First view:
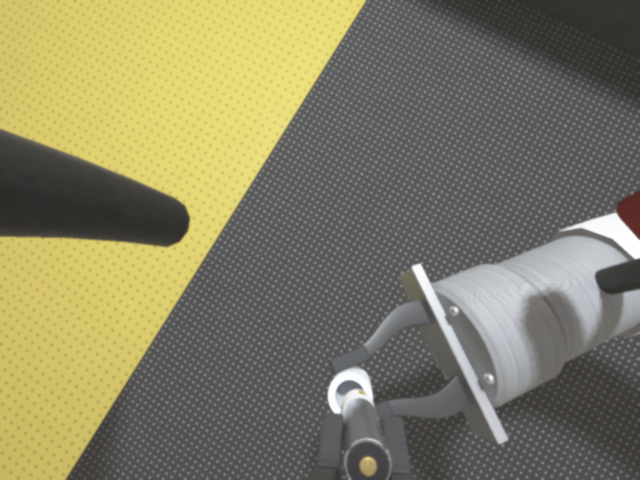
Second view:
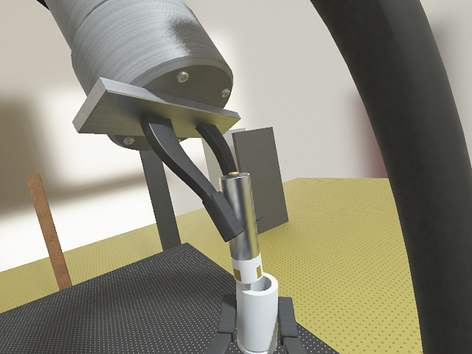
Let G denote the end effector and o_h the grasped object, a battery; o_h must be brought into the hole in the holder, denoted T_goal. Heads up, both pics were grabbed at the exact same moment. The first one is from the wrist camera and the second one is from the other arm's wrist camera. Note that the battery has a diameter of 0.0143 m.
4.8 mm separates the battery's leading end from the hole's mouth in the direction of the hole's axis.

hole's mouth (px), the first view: [350, 396]
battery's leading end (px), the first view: [357, 405]
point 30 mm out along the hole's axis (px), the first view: [347, 412]
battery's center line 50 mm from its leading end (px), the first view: [368, 465]
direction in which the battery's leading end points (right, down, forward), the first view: [0.06, 0.16, 0.99]
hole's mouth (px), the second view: [257, 282]
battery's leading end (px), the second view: [248, 275]
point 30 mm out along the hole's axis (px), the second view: [257, 224]
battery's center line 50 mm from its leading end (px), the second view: [234, 175]
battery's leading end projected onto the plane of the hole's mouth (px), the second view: [248, 284]
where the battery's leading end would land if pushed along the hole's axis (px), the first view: [357, 403]

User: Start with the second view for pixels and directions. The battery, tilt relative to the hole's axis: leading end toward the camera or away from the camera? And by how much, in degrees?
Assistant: away, 1°

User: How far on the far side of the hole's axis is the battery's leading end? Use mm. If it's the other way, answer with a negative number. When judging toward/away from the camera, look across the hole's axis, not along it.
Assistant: -2.1

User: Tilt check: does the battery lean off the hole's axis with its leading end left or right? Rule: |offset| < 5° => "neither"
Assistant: right

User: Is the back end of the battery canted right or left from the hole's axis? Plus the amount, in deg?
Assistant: left, 7°

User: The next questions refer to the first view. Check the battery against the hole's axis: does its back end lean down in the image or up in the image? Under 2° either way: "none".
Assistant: down

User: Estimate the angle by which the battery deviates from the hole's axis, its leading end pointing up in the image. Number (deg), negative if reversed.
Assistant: 6
